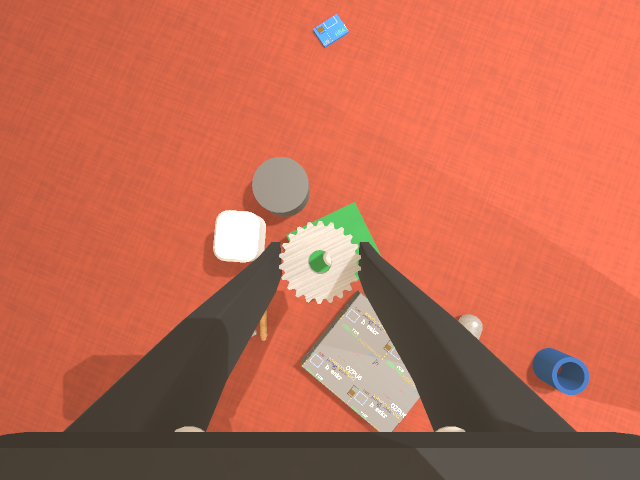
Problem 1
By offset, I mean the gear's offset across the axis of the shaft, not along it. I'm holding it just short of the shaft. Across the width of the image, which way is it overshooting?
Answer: To the left.
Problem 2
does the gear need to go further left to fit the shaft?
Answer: no
